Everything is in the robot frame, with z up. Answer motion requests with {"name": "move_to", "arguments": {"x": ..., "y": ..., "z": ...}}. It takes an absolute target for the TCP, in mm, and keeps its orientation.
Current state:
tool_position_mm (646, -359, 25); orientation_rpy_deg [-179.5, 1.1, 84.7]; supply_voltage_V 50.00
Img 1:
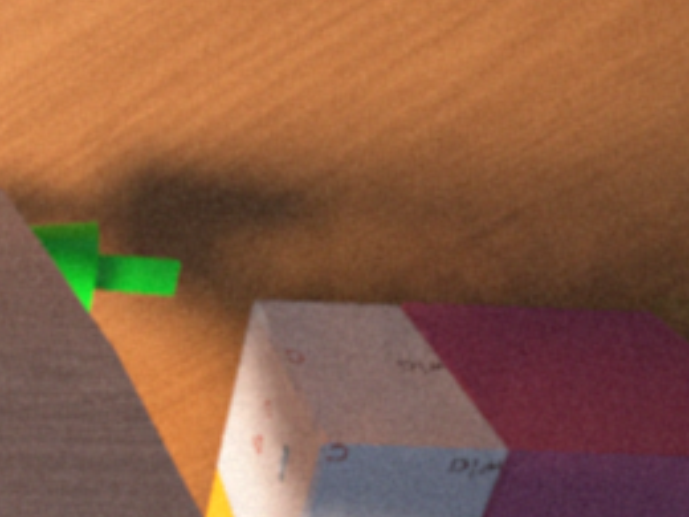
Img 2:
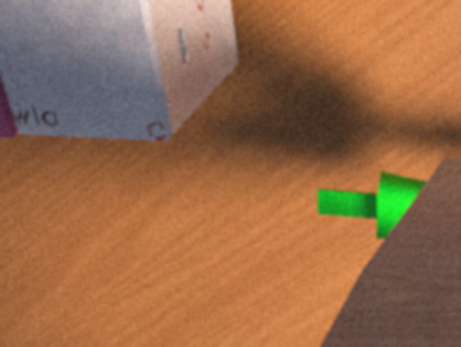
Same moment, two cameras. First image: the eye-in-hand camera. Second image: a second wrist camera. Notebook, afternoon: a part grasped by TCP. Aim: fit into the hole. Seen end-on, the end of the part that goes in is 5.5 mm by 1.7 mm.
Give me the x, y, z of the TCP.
(646, -359, 25)
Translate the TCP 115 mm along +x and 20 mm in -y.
{"name": "move_to", "arguments": {"x": 761, "y": -379, "z": 25}}
